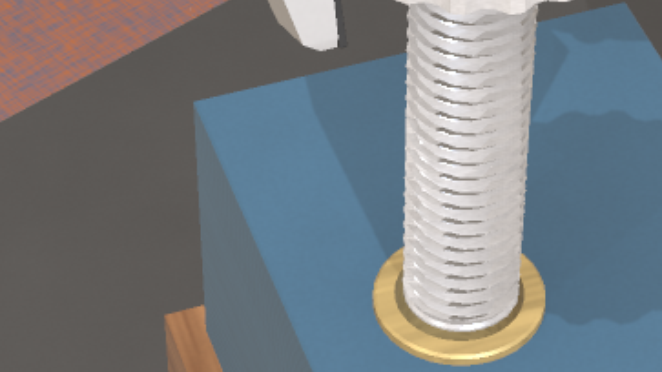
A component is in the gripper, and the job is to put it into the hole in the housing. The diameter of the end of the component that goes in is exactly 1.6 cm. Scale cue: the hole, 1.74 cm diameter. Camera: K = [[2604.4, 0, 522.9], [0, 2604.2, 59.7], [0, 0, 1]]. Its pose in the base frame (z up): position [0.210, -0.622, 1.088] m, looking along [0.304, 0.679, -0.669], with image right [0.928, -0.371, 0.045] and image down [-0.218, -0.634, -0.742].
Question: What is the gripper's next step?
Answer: It's lined up and straight, so push it straight in.

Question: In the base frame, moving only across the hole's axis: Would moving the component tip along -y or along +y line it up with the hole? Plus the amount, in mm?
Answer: 0.0 mm

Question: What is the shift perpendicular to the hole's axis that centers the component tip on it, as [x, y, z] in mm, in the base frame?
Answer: [-0.2, 0.0, 0.0]

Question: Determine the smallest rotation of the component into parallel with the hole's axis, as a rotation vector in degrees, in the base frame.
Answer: [0, 0, 0]

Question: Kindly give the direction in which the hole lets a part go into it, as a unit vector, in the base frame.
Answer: [0.00, 0.00, -1.00]
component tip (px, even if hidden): (460, 291)
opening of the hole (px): (459, 292)
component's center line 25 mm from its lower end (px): (466, 156)
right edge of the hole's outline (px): (524, 294)
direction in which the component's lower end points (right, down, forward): [-0.05, 0.74, 0.67]
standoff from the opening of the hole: 0.2 mm
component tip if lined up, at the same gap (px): (459, 291)
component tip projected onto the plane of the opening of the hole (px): (460, 291)
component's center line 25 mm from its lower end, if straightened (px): (466, 156)
